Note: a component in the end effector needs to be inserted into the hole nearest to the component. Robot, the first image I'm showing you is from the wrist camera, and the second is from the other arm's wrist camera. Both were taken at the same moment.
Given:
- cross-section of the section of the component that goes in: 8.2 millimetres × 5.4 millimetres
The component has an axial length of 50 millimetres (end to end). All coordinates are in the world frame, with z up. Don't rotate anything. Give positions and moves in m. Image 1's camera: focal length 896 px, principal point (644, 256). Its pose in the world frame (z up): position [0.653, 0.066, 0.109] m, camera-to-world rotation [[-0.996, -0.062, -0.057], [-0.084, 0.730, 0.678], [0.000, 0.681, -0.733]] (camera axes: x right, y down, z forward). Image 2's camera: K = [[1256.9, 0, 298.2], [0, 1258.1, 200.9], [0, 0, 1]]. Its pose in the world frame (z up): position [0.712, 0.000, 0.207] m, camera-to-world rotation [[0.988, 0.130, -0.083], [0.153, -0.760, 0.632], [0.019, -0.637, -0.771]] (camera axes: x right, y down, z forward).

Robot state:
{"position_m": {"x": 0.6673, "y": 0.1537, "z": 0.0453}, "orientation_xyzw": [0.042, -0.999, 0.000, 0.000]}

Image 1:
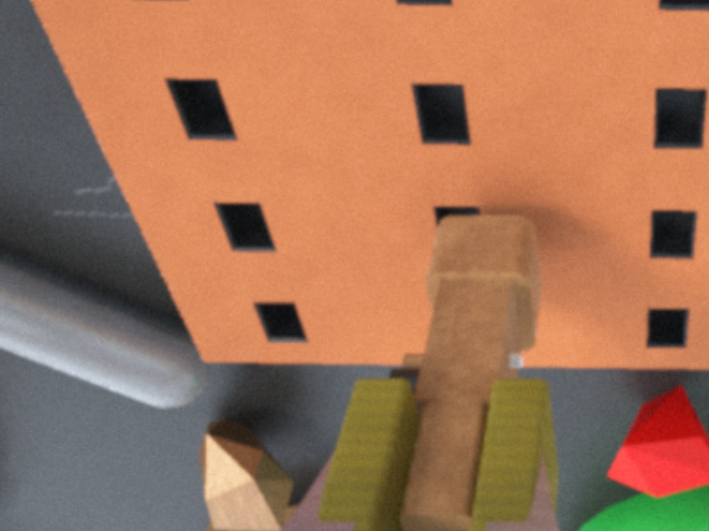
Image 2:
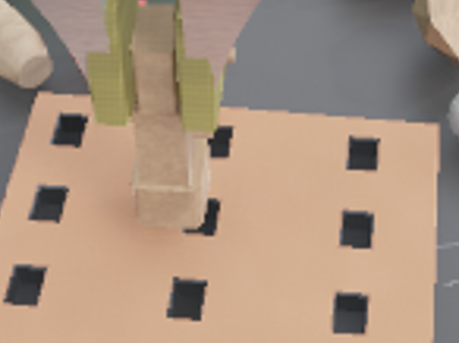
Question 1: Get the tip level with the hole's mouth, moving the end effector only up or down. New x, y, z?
{"x": 0.6673, "y": 0.1537, "z": 0.0451}
